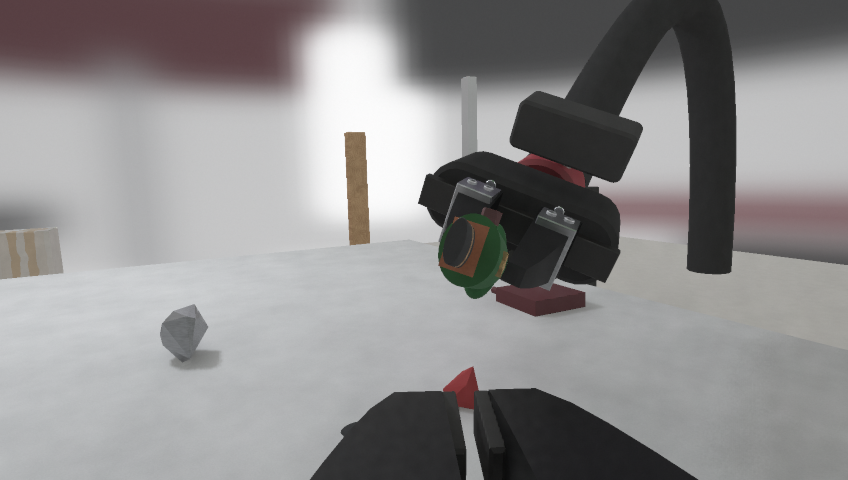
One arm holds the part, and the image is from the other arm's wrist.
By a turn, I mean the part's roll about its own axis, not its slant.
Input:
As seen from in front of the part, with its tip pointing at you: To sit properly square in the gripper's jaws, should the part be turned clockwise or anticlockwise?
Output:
Clockwise

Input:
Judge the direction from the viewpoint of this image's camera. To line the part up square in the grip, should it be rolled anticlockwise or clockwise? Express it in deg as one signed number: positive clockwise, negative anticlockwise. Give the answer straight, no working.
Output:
5

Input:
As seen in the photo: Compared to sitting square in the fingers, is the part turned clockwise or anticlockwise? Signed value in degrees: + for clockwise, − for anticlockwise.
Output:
-5

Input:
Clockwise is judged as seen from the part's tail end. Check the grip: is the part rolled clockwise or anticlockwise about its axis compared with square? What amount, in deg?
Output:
5 degrees clockwise
